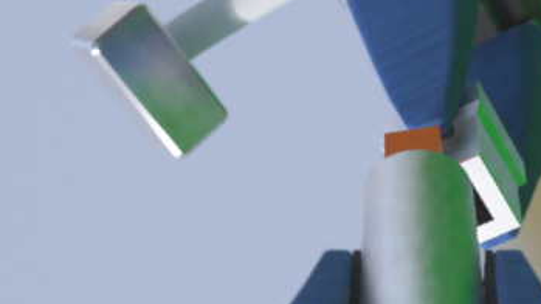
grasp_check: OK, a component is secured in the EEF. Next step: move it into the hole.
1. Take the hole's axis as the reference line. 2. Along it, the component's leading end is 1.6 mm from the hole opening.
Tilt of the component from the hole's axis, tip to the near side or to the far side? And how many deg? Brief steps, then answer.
If it were straight, the component would be seen about 32° from end-on
It's seen about 34° from end-on
Its rear end leans 34 - 32 = 2° to the far side, so its tip points to the near side
Answer: 2° to the near side

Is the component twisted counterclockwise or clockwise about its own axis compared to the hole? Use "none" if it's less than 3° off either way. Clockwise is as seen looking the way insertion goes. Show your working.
Across its tip, its midline runs from (390, 154) to (441, 147)
Matched to the hole, that would run from (393, 161) to (438, 140)
So it's rolled about 20° clockwise
Answer: clockwise

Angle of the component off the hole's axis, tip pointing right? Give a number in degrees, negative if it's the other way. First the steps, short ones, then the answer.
Tip at (415, 151)
30 mm back along its center line: (420, 264)
If it were straight, that would be at (416, 260)
The difference has a component of 4.4 px right
At about 6.71 px/mm, that's 4.4 / 6.71 = 0.7 mm
Its rear end leans asin(0.7 / 30) = 1° that way, so its tip points left
Answer: -1

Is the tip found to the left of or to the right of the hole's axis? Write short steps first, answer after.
Tip at (415, 151), hole at (456, 210)
Gap along the axis ≈ 1.6 mm
Pushed straight in, it lands at (415, 146)
Its miss has a component of 39.1 px left
Scale that way ≈ 5.66 px/mm
Offset = 39.1 / 5.66 = 6.9 mm
Answer: left

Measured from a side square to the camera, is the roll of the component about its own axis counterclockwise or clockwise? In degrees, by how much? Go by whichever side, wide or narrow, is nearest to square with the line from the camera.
6° counterclockwise

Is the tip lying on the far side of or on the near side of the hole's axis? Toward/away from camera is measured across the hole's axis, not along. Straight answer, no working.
near side

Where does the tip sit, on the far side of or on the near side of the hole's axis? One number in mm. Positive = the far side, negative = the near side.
-13.8

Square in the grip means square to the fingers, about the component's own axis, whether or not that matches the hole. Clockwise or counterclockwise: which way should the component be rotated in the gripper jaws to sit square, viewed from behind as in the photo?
Clockwise

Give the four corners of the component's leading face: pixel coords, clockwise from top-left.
(386, 132), (438, 125), (444, 168), (394, 175)

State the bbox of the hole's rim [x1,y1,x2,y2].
[419, 179, 493, 239]
